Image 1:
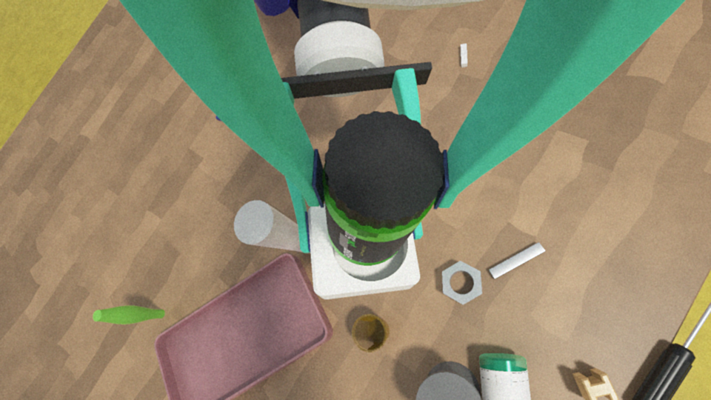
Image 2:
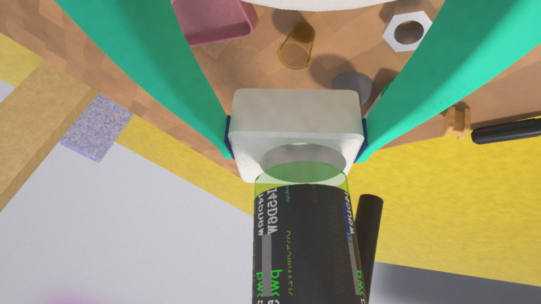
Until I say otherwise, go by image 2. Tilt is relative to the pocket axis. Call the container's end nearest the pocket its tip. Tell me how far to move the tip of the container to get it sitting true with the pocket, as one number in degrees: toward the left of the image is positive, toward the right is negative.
-3.8°

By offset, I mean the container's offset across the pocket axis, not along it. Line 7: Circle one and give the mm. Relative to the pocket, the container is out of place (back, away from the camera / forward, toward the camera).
Forward, toward the camera, 7 mm

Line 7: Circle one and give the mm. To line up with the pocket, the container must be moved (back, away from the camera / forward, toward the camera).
Back, away from the camera, 7 mm

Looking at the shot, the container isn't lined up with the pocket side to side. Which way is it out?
Left
